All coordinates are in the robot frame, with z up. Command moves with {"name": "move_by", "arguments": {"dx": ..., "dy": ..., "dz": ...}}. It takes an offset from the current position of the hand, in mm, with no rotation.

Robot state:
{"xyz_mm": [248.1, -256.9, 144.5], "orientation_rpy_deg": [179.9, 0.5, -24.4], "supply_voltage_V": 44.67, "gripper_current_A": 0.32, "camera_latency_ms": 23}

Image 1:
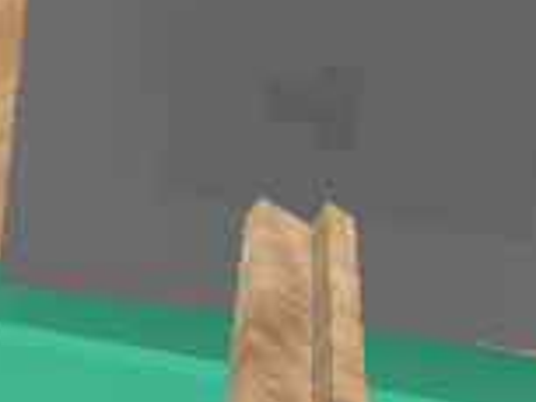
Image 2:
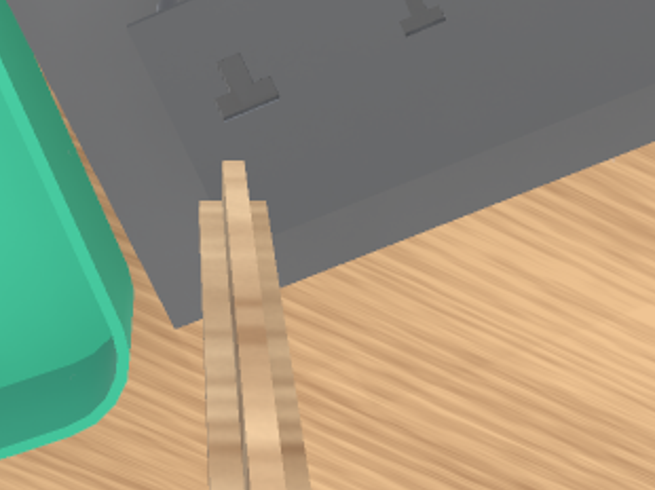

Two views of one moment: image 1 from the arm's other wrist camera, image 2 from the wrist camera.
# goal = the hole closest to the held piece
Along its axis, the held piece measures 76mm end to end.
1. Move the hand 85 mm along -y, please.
{"name": "move_by", "arguments": {"dx": 0.0, "dy": -85.0, "dz": 0.0}}
